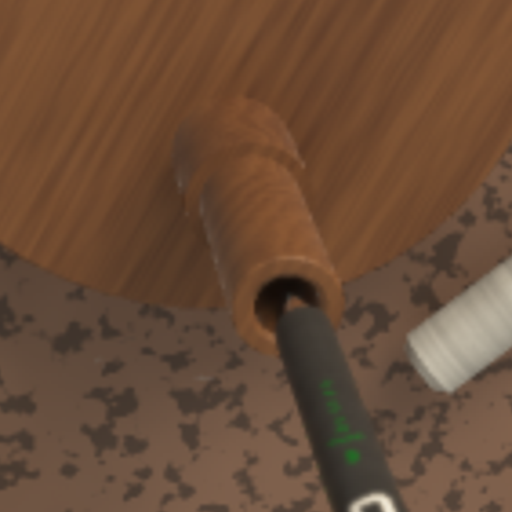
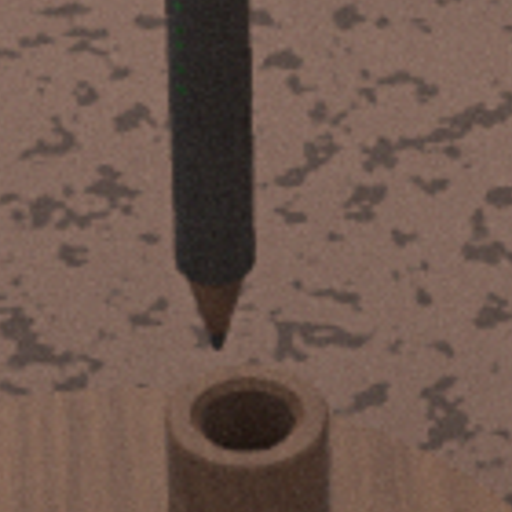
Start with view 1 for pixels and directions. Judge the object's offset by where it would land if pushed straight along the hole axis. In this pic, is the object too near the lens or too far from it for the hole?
Too near
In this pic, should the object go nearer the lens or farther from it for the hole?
Farther
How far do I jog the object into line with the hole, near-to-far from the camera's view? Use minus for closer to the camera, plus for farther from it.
+4 mm
